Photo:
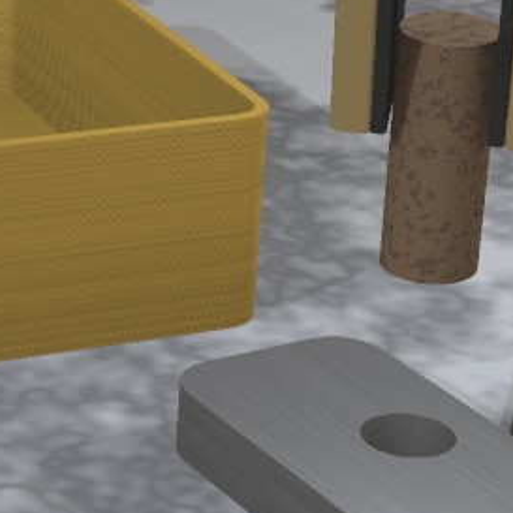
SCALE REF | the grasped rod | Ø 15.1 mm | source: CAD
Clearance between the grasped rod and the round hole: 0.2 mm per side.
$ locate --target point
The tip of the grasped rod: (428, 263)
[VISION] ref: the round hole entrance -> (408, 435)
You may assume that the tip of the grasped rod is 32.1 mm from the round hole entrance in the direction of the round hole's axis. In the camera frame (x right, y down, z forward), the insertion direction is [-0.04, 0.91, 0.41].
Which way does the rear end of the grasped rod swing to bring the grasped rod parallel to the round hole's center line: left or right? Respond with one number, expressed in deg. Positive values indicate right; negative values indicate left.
0
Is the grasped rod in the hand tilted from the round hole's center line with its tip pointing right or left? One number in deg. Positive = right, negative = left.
0
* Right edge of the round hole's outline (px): (456, 440)
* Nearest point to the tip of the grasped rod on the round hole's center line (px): (426, 251)
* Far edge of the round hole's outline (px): (410, 414)
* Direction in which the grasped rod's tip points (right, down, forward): [-0.03, 0.90, 0.44]
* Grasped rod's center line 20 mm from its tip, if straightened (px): (440, 142)
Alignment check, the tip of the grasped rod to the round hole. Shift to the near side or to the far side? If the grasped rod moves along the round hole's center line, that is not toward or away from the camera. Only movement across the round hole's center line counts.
Far side
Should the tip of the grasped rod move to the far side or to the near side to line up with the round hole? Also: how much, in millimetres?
5 mm to the far side
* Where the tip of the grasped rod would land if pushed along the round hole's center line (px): (409, 448)
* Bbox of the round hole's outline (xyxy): [359, 413, 456, 457]
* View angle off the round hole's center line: 63°
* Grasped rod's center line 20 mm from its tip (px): (439, 143)
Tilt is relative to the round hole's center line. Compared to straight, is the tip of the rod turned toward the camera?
No
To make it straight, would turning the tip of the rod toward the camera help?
Yes
